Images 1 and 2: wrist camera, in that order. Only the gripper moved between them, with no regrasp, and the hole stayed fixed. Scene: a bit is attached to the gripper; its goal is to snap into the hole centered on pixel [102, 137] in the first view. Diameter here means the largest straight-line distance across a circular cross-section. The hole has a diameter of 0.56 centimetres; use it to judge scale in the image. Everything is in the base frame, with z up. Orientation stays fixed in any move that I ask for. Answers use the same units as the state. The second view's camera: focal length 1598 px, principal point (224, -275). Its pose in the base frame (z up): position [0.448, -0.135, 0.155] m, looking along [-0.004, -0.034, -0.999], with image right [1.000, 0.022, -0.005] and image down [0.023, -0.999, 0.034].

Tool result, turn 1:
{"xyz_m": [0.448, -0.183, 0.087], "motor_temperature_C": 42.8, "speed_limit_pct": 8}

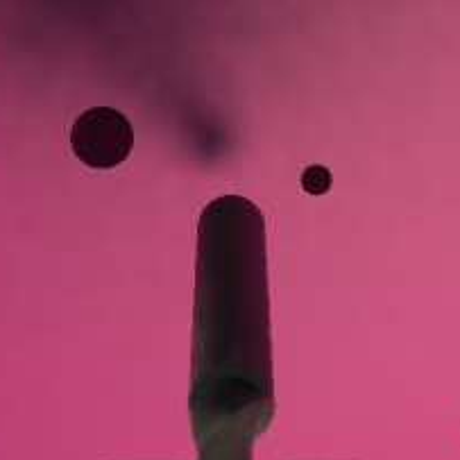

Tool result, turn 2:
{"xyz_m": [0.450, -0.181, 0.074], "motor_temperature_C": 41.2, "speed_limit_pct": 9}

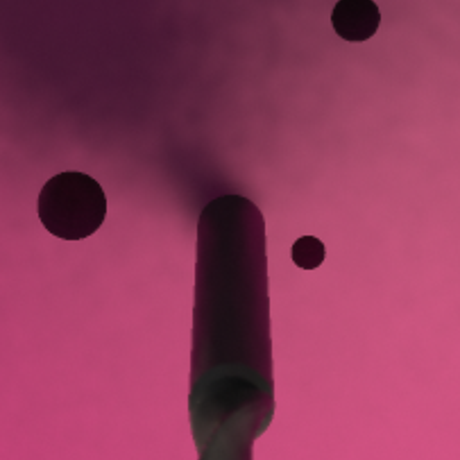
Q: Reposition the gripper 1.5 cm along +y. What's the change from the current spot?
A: [0.000, 0.015, 0.000]
